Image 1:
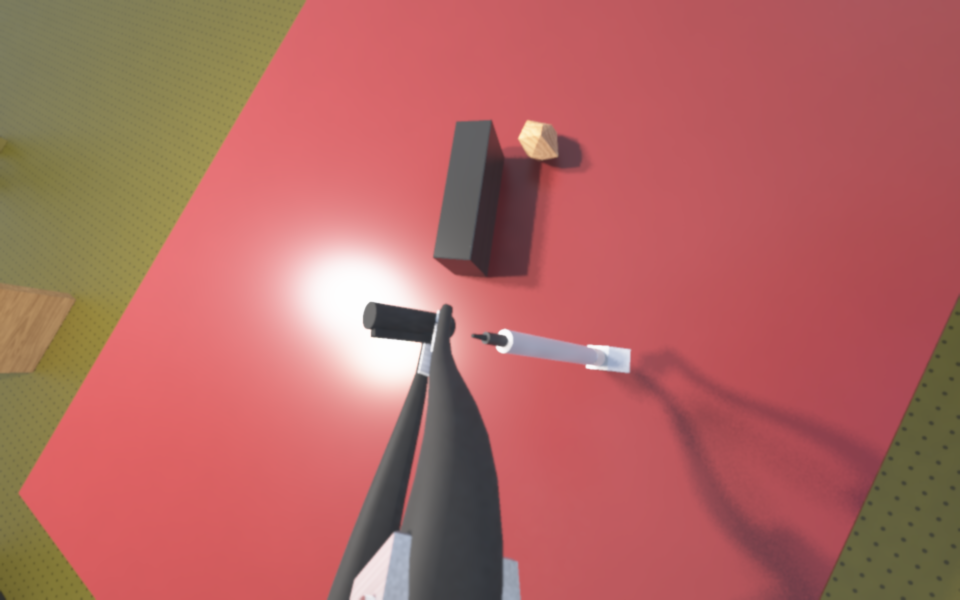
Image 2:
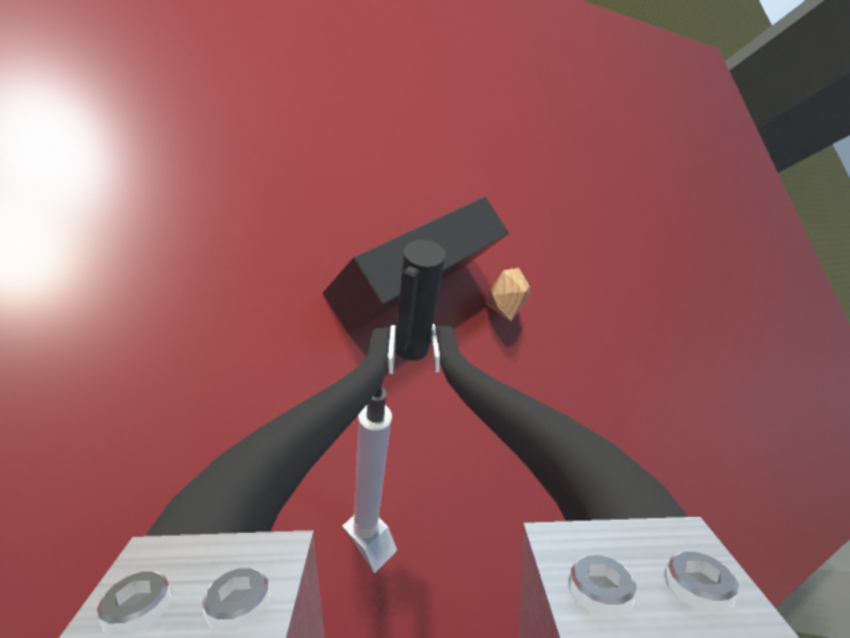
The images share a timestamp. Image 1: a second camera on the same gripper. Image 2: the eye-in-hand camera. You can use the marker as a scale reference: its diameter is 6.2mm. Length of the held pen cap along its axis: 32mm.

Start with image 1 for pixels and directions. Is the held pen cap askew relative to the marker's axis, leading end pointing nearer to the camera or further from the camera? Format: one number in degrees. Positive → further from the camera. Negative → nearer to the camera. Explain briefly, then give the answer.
Leading end at (448, 327)
30 mm back along its center line: (374, 316)
If it were straight, that would be at (374, 313)
The difference has a component of 0.5 px nearer to the camera
At about 1.44 px/mm, that's 0.5 / 1.44 = 0.3 mm
Its rear end leans asin(0.3 / 30) = 1° that way, so its leading end points further from the camera
Answer: 1

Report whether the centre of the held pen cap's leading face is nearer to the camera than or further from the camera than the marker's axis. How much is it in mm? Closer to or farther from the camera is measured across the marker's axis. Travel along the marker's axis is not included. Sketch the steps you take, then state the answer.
Image 1: leading end at (448, 327), marker at (472, 335)
Image 2: leading end at (411, 348), marker at (378, 377)
Let g be the gap along the axis, d the offset away from image 1's camera, and s the offset downward in image 1
s ≈ -1.6 mm
In image 1 it looks 9.2 mm out along the axis: 0.75 g + 0.66 d = 9.2
In image 2 it looks 7.9 mm across the axis (right is positive): -0.67 d - 0.74 s = 7.9
Solving: g = 21.1 mm, d = -10.0 mm
Answer: 10.0 mm nearer

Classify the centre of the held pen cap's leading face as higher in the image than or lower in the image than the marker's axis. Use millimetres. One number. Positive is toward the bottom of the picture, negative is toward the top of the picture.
-1.6

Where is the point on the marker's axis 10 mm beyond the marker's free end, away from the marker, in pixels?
(454, 332)

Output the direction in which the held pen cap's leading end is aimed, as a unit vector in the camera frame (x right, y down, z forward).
[0.72, 0.17, 0.67]

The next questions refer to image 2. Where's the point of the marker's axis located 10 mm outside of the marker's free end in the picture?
(380, 355)

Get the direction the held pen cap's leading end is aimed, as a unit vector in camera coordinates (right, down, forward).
[-0.10, 0.69, 0.71]

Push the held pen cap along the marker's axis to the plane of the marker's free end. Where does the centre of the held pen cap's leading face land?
(404, 396)

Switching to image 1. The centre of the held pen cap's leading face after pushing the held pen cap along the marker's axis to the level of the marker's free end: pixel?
(488, 334)
